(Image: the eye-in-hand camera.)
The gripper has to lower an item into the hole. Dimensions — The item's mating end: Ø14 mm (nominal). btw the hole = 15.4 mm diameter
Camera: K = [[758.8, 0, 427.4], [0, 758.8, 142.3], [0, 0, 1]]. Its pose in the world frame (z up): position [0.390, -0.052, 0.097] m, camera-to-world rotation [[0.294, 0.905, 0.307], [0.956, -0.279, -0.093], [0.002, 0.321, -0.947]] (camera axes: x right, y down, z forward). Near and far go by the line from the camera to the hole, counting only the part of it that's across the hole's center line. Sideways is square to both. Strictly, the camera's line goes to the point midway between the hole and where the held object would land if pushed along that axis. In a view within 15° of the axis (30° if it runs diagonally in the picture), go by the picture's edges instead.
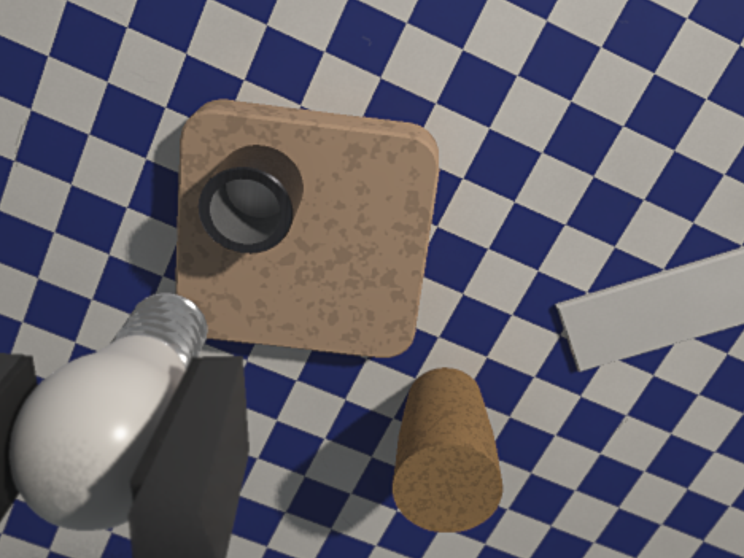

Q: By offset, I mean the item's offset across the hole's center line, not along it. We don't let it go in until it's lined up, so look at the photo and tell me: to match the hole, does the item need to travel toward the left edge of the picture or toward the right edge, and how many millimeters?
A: Toward the right edge, 2 mm
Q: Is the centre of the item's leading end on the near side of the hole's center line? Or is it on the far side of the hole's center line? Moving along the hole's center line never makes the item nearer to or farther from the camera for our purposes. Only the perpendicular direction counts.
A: Far side
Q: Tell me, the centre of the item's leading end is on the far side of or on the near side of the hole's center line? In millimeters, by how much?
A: Far side, 9 mm
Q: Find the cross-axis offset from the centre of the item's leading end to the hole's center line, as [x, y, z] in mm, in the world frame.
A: [-4.8, 8.1, 0.0]
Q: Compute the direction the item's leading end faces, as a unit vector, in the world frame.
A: [0.00, 0.00, -1.00]
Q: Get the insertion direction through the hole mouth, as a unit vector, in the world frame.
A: [0.00, 0.00, -1.00]
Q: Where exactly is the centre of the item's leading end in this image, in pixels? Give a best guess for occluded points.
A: (170, 325)
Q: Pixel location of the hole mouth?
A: (245, 212)
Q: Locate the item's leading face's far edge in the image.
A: (154, 353)
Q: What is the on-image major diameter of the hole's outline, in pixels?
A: 71 px
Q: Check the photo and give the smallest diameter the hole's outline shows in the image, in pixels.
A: 63 px
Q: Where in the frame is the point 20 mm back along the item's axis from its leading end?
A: (128, 397)
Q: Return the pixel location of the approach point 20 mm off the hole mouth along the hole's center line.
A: (222, 254)
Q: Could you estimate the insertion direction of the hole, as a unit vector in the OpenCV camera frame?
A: [0.00, -0.32, 0.95]
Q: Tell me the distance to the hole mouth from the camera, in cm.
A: 17.1 cm
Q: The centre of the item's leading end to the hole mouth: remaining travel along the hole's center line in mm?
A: 34 mm
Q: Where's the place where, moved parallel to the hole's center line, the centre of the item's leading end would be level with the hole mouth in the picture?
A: (219, 241)
